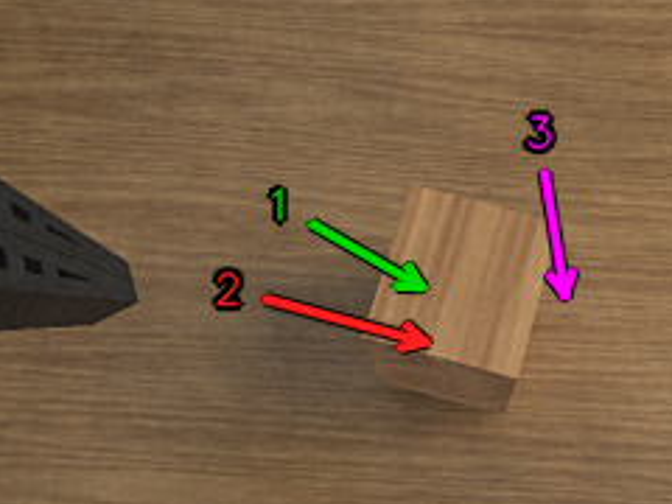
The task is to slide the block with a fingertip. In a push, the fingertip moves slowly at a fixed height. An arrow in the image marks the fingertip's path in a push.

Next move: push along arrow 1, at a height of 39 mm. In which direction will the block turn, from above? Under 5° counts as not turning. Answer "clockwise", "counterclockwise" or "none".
none
